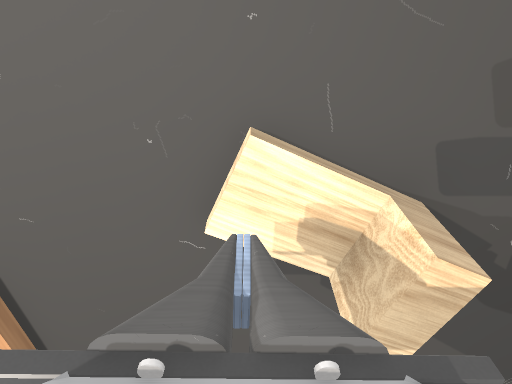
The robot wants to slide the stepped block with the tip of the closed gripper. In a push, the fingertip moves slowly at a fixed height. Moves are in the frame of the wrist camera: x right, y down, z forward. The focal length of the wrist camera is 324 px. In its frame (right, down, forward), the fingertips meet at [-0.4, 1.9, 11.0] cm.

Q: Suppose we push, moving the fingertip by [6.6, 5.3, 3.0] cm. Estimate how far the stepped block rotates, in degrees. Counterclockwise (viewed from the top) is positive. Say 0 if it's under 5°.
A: 36
